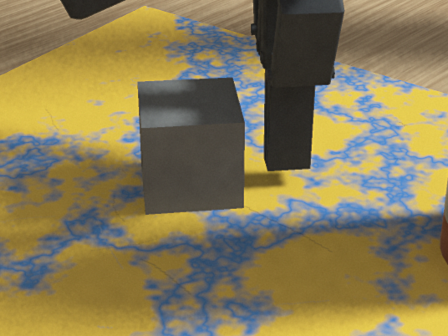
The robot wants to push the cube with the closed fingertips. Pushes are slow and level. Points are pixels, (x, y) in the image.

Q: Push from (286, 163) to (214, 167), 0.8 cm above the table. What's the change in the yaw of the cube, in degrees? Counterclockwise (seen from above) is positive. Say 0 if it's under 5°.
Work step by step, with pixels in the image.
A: In the image, it goes mostly left.
The center of mass is at (190, 144). Projected to the push's height, it's at (190, 168).
The push's line passes through the center of mass.
Pushing left, through the center of mass, slides it with almost no turn.
Answer: 0
